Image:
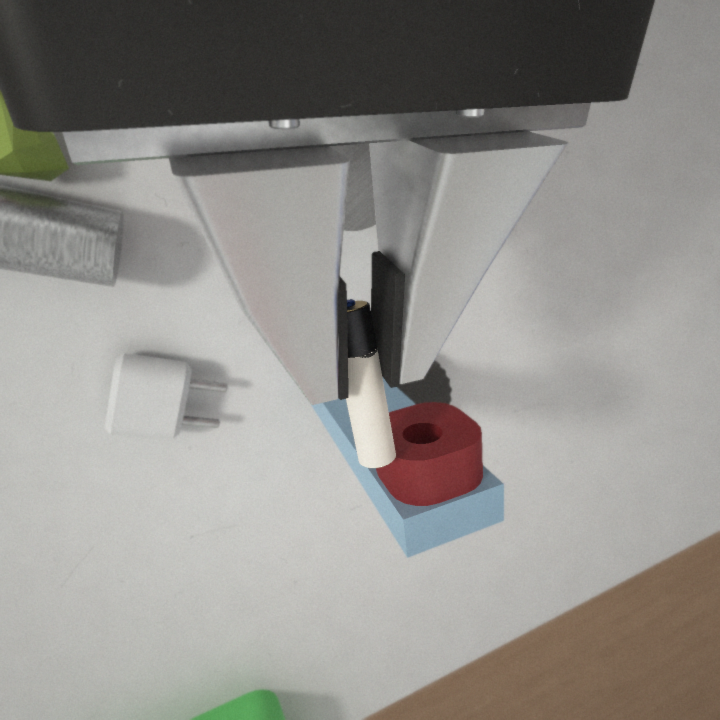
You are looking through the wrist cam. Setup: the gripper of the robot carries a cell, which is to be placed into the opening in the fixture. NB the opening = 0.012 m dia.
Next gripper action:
Tilt the cell's rear end 3 deg right and 2 deg towards the camera, pivoting on its tip. Move the cell 13.6 mm right and 12.0 mm away from the camera. Then guide it straight in.
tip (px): (377, 458)
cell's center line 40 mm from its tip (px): (351, 321)
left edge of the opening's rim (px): (402, 434)
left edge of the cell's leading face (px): (359, 460)
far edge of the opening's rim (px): (420, 422)
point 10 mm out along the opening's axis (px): (419, 403)
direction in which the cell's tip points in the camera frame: [0.18, 0.93, 0.33]
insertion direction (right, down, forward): [0.12, 0.92, 0.38]
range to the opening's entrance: 14.7 cm
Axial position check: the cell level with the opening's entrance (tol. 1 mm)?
yes
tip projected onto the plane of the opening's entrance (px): (377, 459)
